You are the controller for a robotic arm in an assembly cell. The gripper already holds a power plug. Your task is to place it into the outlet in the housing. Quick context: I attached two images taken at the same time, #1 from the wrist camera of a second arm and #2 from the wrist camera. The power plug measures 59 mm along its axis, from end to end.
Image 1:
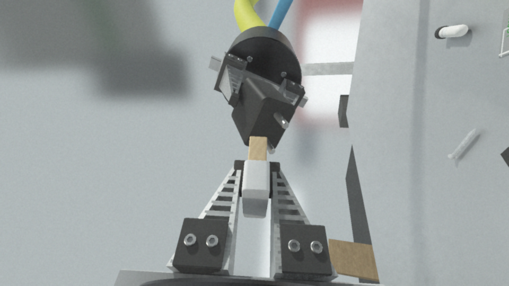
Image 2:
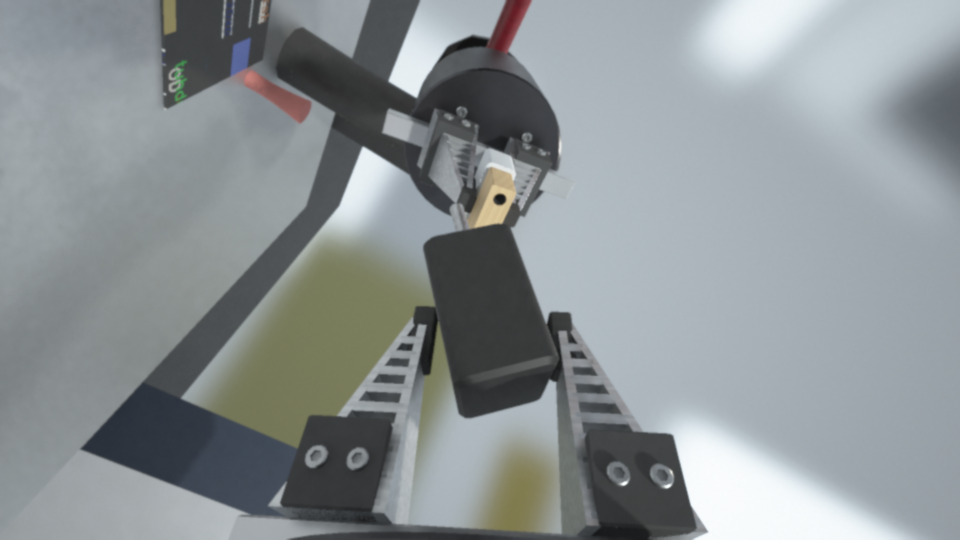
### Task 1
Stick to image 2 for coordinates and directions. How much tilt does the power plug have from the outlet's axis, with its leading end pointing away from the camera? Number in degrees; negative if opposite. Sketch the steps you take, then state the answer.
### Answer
If it were straight, the power plug would be seen about 30° from end-on
It's seen about 52° from end-on
Its tail end leans 52 - 30 = 22° further from the camera, so its leading end points nearer to the camera
Final answer: -22
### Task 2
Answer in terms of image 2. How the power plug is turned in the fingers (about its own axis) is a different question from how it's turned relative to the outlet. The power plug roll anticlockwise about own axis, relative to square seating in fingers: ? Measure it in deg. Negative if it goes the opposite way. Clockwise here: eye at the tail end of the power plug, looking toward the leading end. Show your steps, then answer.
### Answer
Across its leading end, its midline runs from (451, 226) to (463, 224)
Square in the fingers, that would run from (451, 226) to (463, 224)
So it's rolled about 0°
Final answer: 0
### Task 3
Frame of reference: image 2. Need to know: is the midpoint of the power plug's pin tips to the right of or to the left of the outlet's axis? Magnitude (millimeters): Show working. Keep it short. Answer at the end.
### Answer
Leading end at (457, 225), outlet at (489, 221)
Gap along the axis ≈ 11.0 mm
Pushed straight in, it lands at (458, 210)
Its miss has a component of 31.3 px to the left
Scale that way ≈ 2.74 px/mm
Offset = 31.3 / 2.74 = 11.4 mm
Final answer: left, 11.4 mm
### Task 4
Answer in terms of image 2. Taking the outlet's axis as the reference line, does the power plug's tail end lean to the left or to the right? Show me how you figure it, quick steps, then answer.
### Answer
Leading end at (457, 225)
50 mm back along its center line: (496, 363)
If it were straight, that would be at (455, 330)
The difference has a component of 39.7 px to the right
At about 3.87 px/mm, that's 39.7 / 3.87 = 10.3 mm
Its tail end leans asin(10.3 / 50) = 12° that way, so its leading end points to the left
Final answer: right
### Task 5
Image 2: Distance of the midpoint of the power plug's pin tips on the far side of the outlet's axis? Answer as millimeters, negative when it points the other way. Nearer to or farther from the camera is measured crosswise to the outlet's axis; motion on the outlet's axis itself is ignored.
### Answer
-5.2
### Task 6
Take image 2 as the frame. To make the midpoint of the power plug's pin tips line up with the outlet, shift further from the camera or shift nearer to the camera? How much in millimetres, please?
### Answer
further, 5.2 mm
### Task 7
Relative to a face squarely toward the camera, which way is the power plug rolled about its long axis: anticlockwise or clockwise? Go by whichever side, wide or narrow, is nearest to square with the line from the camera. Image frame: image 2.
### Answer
clockwise
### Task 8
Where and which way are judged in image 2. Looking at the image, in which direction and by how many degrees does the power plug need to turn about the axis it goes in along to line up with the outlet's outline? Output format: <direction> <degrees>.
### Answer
clockwise 25
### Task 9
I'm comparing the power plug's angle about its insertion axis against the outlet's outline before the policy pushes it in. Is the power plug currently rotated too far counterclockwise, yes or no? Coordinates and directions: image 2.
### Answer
Yes.
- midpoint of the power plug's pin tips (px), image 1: (279, 139)
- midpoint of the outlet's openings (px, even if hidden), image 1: (257, 153)
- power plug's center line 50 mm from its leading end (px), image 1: (254, 106)
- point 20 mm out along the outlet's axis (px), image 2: (492, 251)
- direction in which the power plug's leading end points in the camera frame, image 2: [-0.24, -0.82, 0.52]
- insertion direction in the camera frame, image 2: [-0.03, -0.59, 0.81]
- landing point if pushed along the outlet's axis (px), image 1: (279, 153)
